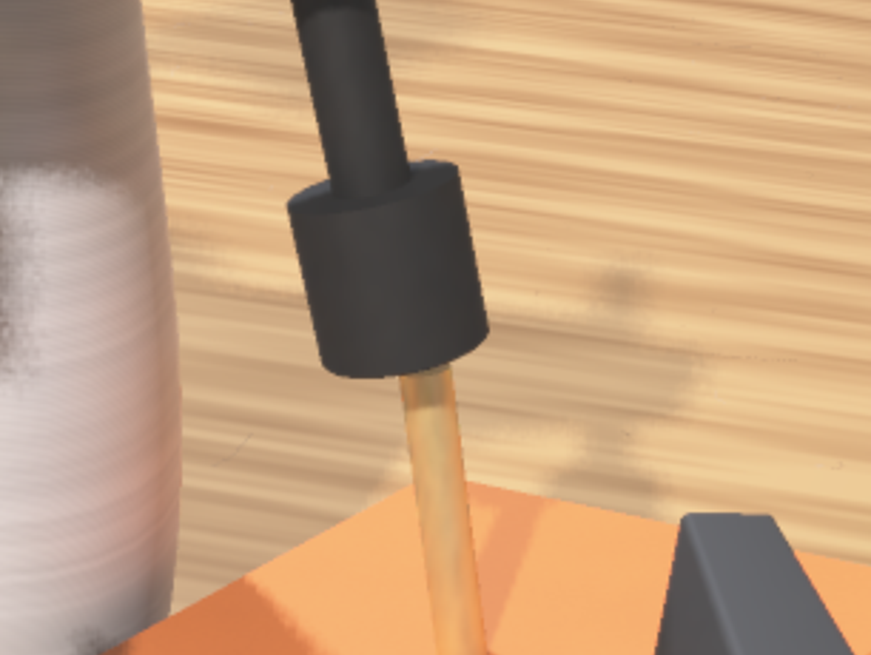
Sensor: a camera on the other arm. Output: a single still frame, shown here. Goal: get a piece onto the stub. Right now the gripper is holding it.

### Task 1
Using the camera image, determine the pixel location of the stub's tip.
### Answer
[424, 367]
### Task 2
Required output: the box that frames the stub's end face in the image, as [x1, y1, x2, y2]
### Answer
[398, 358, 451, 377]
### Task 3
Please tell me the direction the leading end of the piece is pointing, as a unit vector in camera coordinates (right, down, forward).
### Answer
[0.23, 0.92, 0.32]
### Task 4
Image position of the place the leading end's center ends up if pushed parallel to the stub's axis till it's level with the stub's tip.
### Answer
[410, 383]
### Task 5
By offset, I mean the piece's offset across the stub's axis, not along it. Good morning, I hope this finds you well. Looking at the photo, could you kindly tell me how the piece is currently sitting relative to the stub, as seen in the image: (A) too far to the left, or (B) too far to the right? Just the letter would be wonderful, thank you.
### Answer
A
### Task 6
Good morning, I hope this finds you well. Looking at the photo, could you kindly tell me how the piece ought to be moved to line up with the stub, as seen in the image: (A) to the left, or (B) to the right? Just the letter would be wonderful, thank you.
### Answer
B
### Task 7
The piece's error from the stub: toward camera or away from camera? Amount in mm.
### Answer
Toward camera, 4.2 mm.
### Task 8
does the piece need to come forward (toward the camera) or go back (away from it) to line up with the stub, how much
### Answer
back, 4.2 mm
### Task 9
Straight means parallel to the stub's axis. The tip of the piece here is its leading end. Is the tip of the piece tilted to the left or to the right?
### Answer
The tip is tilted to the right.
